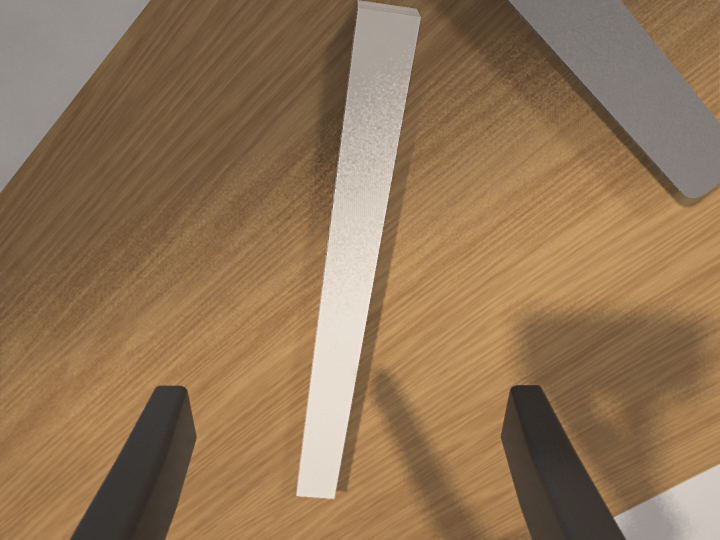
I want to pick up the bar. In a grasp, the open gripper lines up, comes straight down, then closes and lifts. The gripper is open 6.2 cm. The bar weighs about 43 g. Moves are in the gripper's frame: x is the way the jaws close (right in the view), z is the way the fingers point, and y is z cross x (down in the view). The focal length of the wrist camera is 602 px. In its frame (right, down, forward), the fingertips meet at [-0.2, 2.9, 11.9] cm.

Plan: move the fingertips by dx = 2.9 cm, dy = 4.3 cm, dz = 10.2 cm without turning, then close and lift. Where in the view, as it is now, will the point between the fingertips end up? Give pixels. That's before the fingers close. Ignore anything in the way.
[425, 294]

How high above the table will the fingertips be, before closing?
0.3 cm

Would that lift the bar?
No
